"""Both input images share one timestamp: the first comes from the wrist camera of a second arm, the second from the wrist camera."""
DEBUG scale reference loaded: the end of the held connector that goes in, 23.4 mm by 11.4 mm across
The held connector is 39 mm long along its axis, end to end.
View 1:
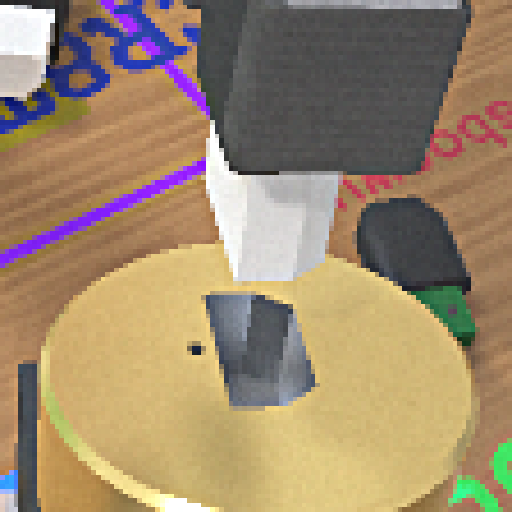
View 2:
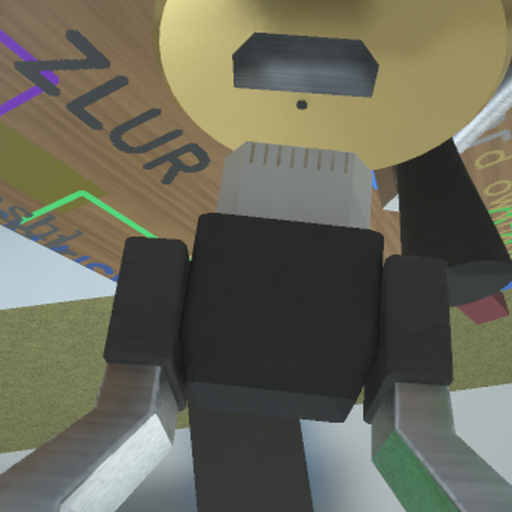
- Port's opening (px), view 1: (260, 347)
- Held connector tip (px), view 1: (264, 228)
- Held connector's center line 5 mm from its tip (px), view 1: (270, 192)
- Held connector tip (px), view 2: (298, 168)
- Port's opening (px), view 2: (305, 66)
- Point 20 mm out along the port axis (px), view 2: (299, 167)
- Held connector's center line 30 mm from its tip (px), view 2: (278, 345)
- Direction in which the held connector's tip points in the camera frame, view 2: [0.10, -0.93, 0.34]
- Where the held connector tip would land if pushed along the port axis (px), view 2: (304, 76)
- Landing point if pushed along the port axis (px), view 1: (243, 347)
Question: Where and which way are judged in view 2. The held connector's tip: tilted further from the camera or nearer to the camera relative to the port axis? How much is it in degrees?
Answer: 0°
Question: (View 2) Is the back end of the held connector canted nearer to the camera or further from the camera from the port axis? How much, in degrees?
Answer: 0°
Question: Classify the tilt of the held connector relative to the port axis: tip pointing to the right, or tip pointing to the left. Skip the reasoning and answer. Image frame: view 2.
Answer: Right
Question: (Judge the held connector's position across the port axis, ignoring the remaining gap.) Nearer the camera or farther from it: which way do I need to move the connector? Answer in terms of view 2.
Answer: Nearer the camera.
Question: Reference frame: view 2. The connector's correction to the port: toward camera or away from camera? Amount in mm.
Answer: Toward camera, 2.3 mm.
